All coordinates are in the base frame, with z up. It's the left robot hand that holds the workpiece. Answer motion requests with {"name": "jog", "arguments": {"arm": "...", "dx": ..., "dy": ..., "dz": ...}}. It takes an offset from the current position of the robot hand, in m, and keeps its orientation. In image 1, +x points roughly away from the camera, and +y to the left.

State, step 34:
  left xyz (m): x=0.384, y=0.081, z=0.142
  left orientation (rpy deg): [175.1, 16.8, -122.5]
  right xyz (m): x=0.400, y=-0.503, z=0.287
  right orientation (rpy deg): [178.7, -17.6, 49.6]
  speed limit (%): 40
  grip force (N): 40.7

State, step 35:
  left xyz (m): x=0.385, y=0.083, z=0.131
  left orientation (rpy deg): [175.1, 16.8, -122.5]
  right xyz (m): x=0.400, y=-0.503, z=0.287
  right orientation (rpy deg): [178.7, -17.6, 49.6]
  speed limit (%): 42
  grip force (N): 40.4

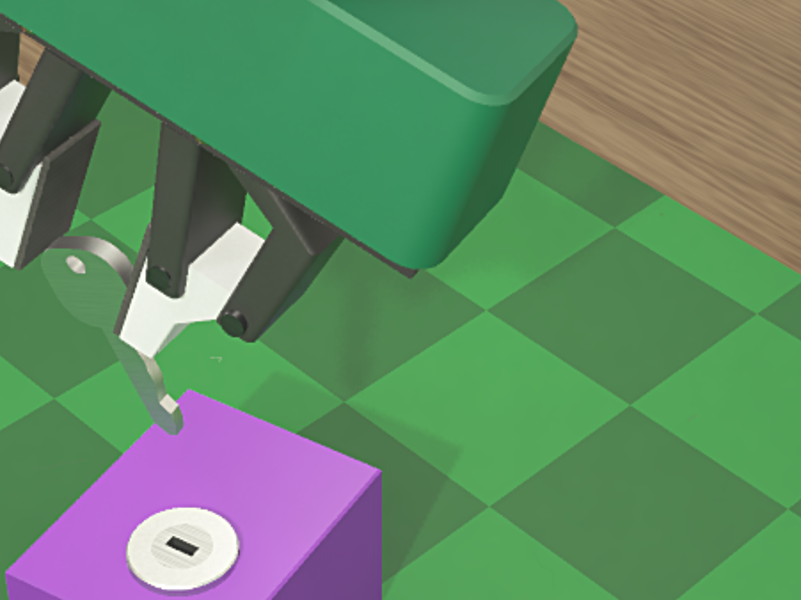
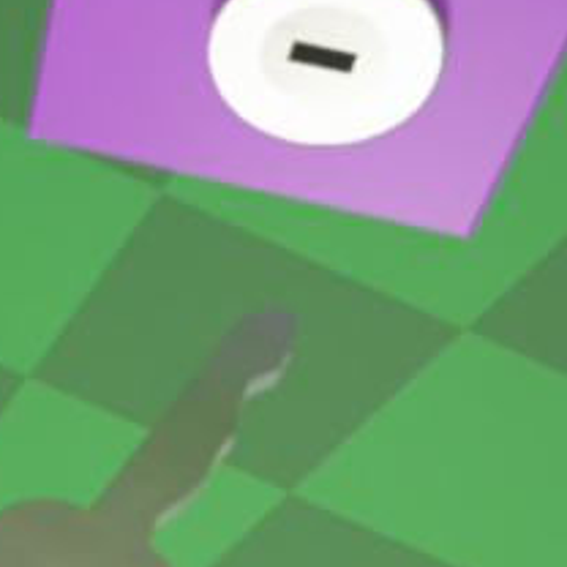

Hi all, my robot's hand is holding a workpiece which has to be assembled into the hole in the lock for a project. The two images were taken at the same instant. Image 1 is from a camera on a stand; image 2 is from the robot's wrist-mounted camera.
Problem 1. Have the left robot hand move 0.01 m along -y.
{"name": "jog", "arguments": {"arm": "left", "dx": 0.000, "dy": -0.010, "dz": 0.000}}
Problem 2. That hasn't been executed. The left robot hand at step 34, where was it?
x=0.384, y=0.081, z=0.142
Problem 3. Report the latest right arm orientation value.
[178.7, -17.6, 49.6]
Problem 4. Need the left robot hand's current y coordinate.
0.083
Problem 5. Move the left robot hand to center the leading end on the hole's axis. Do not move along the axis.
{"name": "jog", "arguments": {"arm": "left", "dx": 0.002, "dy": 0.001, "dz": 0.000}}
